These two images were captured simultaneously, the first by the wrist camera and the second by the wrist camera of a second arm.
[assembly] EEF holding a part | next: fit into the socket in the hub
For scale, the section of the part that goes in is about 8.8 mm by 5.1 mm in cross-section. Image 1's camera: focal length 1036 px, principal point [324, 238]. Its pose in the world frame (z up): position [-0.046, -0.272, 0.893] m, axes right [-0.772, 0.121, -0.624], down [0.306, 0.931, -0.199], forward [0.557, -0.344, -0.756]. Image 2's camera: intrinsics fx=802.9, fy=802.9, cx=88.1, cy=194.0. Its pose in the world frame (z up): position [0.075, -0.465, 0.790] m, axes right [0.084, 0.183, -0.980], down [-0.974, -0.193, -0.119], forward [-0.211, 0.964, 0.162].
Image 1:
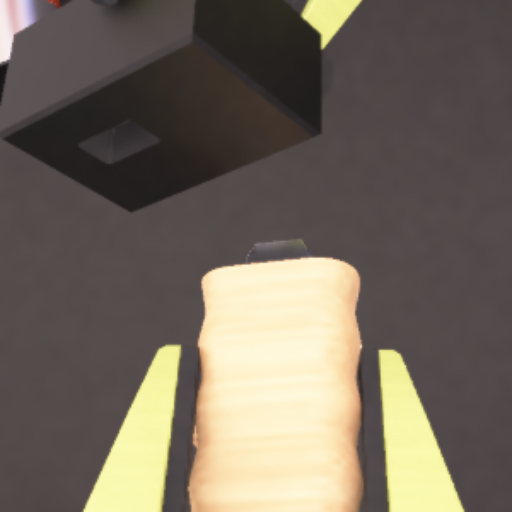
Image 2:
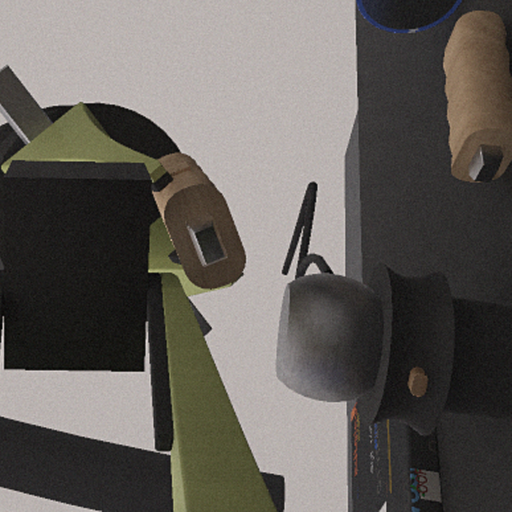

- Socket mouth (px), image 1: [118, 142]
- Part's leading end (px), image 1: [282, 247]
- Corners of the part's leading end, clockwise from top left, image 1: [255, 243], [301, 238], [308, 251], [262, 256]
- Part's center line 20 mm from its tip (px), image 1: [278, 387]
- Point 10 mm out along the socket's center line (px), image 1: [110, 214]
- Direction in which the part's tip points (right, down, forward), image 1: [0.00, -0.88, 0.48]
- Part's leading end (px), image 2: [209, 245]
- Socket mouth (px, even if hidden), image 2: [65, 224]
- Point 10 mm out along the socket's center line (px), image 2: [66, 211]
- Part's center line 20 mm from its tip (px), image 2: [194, 218]
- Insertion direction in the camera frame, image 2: [0.01, 0.21, -0.98]
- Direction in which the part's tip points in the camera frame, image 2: [0.01, 0.21, -0.98]
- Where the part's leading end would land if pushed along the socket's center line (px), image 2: [213, 251]
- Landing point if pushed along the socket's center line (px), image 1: [282, 220]
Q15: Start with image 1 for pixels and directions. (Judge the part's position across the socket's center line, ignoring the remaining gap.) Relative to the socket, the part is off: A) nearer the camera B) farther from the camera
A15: B
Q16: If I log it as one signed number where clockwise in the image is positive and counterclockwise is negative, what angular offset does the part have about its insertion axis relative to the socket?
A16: 23°
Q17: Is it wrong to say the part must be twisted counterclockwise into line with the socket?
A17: No
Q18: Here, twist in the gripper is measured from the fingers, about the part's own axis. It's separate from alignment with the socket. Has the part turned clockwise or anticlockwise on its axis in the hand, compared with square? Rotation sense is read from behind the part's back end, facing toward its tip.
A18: Anticlockwise
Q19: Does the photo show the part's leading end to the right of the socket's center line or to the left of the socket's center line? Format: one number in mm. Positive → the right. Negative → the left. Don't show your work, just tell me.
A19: +22
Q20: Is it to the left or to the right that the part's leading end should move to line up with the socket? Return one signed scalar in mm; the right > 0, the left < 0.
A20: -22
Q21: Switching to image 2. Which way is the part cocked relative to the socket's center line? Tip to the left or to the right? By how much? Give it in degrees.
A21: 0°
